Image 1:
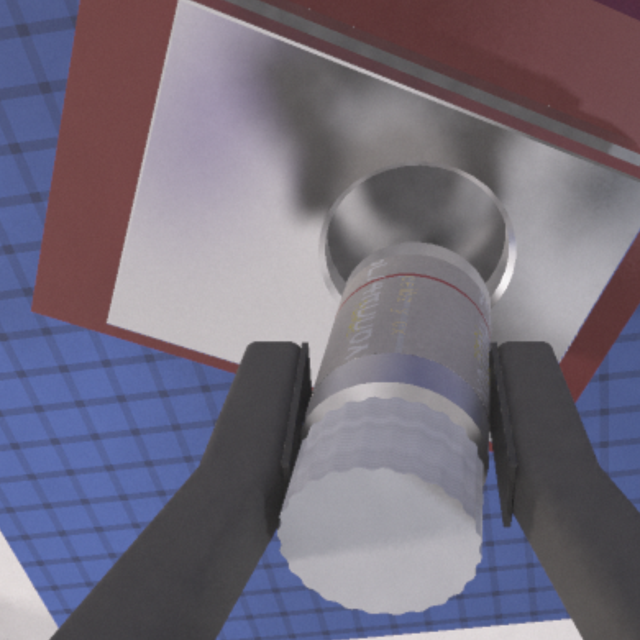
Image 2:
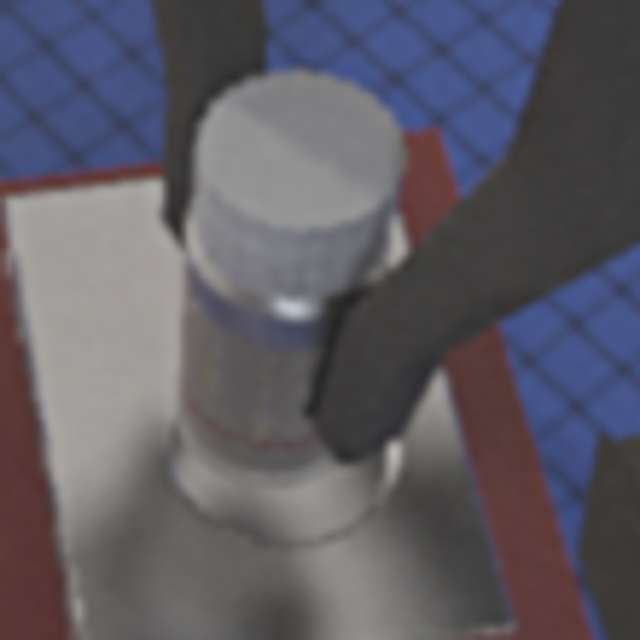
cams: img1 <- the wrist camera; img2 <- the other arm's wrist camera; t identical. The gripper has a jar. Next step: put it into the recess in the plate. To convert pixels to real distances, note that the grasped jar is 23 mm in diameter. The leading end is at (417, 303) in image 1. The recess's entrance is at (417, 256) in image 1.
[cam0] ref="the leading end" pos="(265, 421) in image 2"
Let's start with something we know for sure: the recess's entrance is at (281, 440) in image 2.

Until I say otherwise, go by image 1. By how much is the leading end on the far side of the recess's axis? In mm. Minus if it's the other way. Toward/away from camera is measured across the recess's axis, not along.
3.7

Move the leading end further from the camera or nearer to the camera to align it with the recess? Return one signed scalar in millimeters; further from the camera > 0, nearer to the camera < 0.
-3.7

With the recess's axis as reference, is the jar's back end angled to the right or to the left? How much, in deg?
5.4° left

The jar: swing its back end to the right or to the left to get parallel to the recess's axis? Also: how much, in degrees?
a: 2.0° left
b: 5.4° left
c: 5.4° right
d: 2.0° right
c

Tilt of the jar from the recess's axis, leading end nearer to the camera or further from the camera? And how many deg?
1.3° further
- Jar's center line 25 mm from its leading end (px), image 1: (402, 397)
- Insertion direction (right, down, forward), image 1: [0.00, -0.59, 0.81]
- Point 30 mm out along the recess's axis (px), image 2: (311, 324)
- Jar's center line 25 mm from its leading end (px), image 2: (280, 304)
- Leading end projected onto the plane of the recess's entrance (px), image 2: (258, 452)
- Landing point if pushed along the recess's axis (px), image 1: (416, 276)

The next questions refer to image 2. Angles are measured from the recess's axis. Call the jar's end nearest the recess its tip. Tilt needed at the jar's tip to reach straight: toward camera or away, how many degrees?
Away, 4.6°

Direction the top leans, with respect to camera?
Away from the camera.
